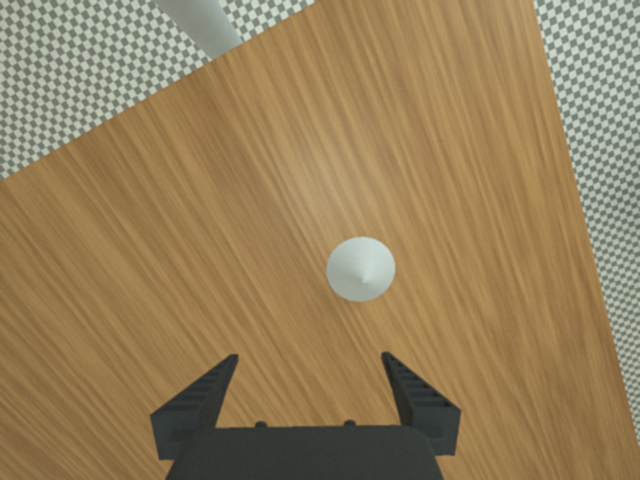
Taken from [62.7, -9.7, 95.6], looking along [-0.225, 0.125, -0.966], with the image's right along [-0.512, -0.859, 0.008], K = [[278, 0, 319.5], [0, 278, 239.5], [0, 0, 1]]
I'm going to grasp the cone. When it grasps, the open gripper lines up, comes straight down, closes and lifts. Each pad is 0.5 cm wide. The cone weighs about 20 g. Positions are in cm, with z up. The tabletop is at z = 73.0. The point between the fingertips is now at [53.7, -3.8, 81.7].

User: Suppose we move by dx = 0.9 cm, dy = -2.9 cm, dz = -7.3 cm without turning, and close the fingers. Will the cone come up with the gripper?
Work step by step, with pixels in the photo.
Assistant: Open fingertips: [285, 273] and [387, 272]
Their height above the table: 1.4 cm
Way in: clear.
The fingers overlap it by 0.8 cm from their tips.
They meet a corner or a slope.
That's too steep for friction to hold.
Answer: No.

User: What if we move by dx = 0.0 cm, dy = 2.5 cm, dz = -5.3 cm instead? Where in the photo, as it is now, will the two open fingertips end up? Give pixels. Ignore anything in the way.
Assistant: [230, 326] and [337, 324]

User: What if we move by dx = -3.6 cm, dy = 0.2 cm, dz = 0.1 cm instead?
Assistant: [269, 401] and [405, 399]

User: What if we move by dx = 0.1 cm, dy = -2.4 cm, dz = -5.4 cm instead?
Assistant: [283, 295] and [392, 293]

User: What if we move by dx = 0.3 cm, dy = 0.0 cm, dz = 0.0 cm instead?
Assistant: [235, 352] and [378, 350]

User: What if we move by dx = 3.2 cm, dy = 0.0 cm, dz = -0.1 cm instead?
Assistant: [205, 313] and [354, 311]

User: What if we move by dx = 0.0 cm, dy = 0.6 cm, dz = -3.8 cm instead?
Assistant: [246, 325] and [361, 324]

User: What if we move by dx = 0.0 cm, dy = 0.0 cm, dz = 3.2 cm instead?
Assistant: [220, 403] and [396, 400]

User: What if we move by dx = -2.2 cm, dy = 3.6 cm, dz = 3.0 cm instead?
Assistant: [189, 459] and [352, 456]
